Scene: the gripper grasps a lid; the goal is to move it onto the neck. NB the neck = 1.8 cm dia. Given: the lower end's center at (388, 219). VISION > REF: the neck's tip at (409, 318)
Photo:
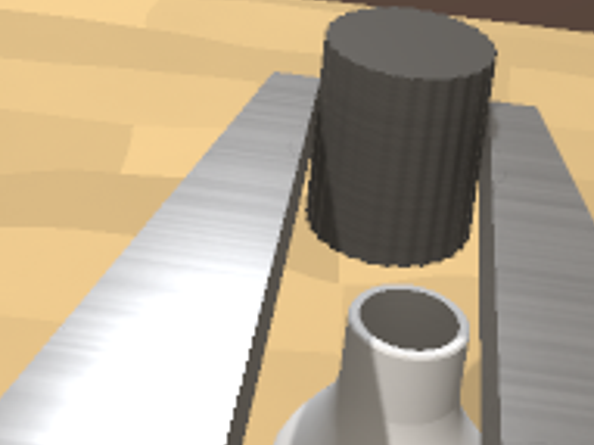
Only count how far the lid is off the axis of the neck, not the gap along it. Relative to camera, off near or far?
Near
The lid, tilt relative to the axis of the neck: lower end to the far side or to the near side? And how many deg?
far side, 1 deg
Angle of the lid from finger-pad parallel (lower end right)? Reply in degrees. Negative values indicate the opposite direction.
0
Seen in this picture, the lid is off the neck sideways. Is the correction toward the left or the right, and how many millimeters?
Toward the right, 5.2 mm
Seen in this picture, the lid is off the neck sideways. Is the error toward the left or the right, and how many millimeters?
Toward the left, 5.2 mm
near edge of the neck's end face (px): (404, 356)
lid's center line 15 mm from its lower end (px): (400, 121)
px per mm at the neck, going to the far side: 4.1
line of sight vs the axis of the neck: 56 deg
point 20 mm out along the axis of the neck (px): (429, 196)
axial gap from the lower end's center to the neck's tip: 18.6 mm
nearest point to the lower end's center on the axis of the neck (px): (427, 204)
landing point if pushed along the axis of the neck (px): (370, 336)
